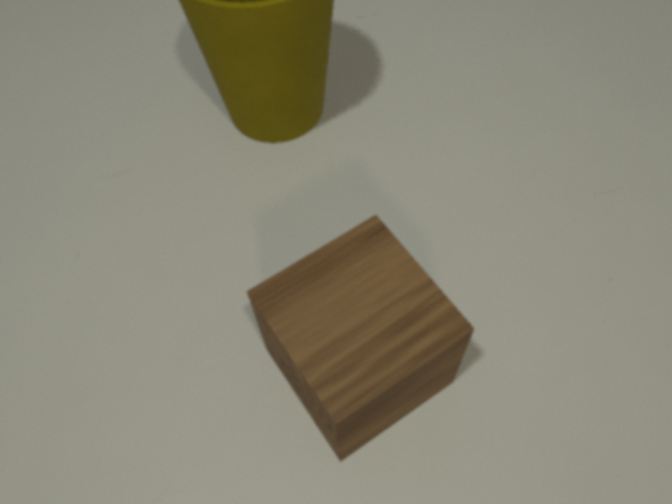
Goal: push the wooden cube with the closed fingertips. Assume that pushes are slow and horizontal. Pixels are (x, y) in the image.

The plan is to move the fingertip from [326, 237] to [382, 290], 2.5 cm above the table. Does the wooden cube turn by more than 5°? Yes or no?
Yes
